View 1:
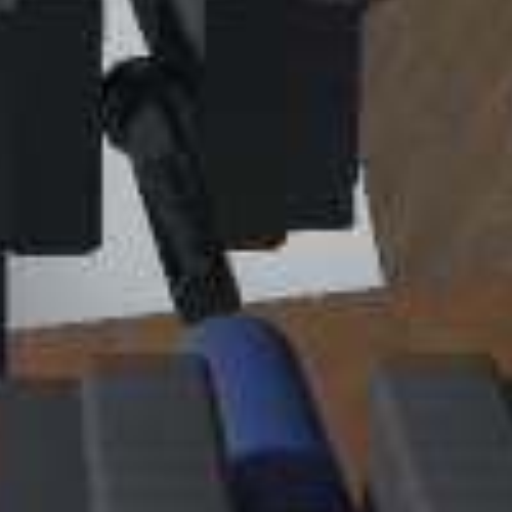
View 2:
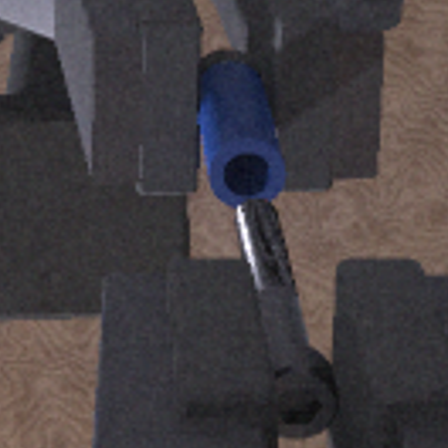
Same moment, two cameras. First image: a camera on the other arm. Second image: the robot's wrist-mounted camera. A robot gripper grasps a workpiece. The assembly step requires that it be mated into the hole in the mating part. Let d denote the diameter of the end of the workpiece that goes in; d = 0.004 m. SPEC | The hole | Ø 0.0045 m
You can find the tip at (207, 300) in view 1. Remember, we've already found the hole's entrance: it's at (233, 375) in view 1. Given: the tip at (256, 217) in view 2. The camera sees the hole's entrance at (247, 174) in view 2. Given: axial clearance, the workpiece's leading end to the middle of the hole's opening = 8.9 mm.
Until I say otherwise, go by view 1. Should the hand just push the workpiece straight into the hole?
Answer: Yes. It's lined up and straight, so slide it straight in.
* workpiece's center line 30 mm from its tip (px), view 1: (140, 98)
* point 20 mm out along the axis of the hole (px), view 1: (180, 217)
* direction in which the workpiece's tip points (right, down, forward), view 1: [0.05, 0.22, -0.98]
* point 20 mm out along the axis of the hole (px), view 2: (269, 277)
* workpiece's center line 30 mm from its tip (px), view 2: (296, 402)
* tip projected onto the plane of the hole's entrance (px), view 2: (247, 174)
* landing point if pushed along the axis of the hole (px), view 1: (233, 375)
